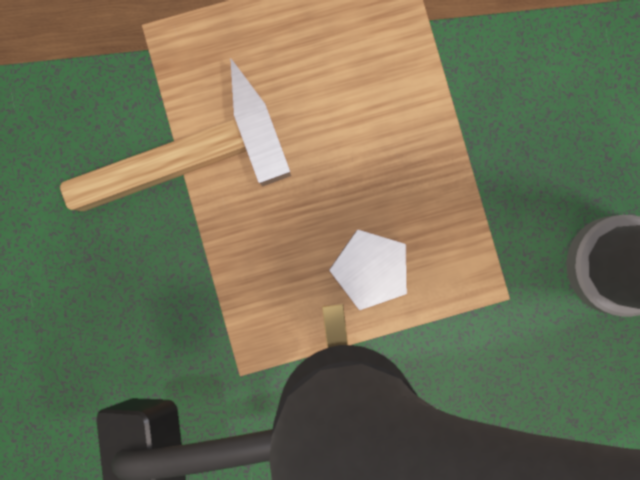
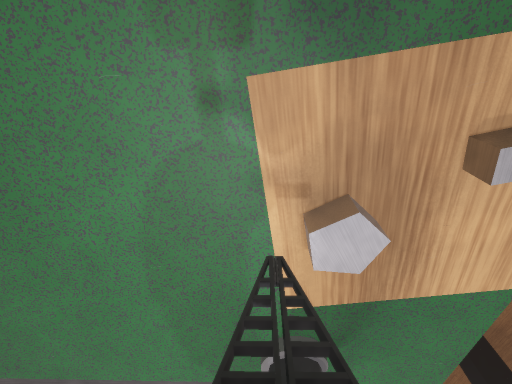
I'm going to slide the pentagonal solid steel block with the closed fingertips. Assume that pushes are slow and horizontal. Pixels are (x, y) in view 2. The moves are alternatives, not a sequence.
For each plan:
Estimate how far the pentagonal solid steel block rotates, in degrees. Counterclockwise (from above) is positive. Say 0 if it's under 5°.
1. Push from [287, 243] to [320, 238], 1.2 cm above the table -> 0
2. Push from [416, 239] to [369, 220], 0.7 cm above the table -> 21
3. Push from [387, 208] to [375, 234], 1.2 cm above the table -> -23
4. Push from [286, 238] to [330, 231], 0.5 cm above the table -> 0
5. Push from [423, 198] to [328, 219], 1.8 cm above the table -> 38
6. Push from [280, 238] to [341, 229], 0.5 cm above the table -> 0
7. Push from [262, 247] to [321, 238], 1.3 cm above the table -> 0
